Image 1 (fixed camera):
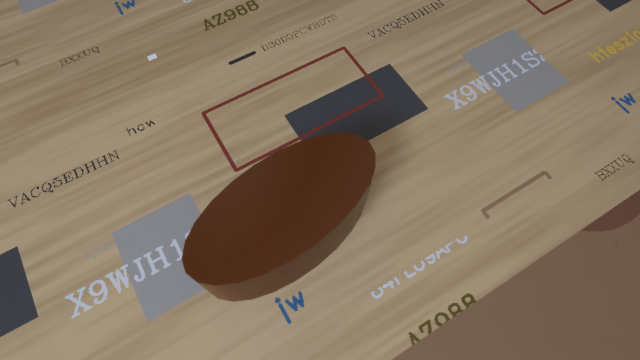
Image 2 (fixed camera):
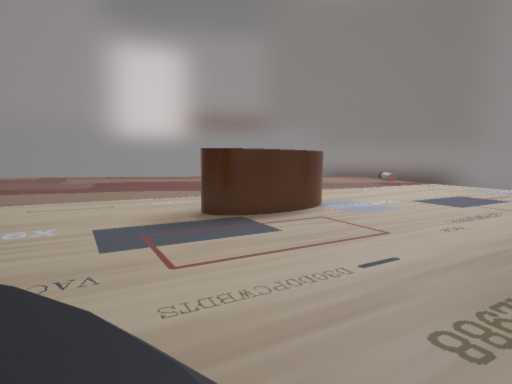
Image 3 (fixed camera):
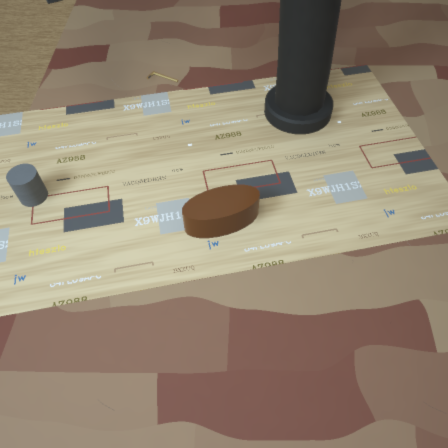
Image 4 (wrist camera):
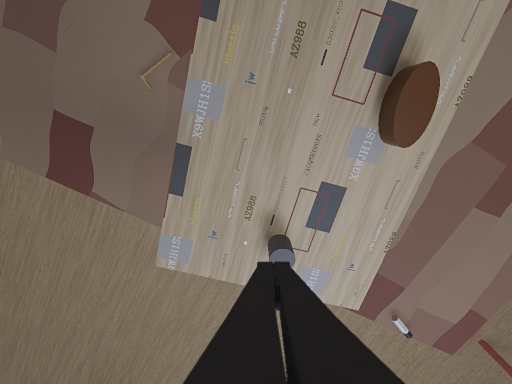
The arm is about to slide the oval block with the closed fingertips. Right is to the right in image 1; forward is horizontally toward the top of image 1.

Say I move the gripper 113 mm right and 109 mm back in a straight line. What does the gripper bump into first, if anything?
Nothing
